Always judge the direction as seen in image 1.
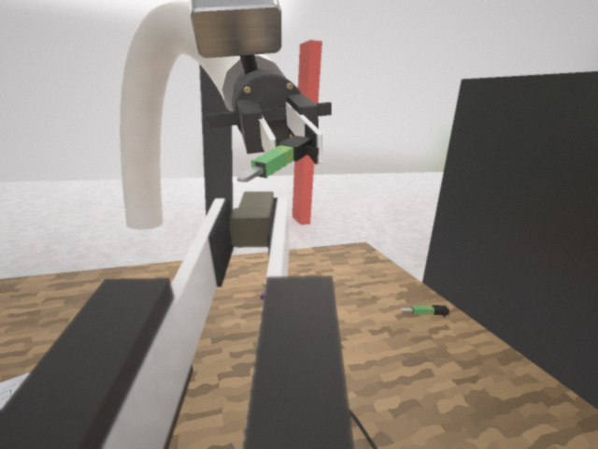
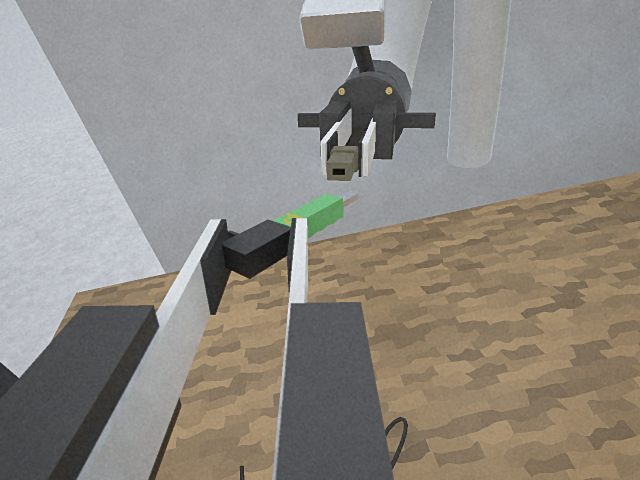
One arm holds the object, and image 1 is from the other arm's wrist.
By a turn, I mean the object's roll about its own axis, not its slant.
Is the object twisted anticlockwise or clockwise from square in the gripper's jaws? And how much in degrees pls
clockwise, 4°
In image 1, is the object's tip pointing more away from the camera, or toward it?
toward
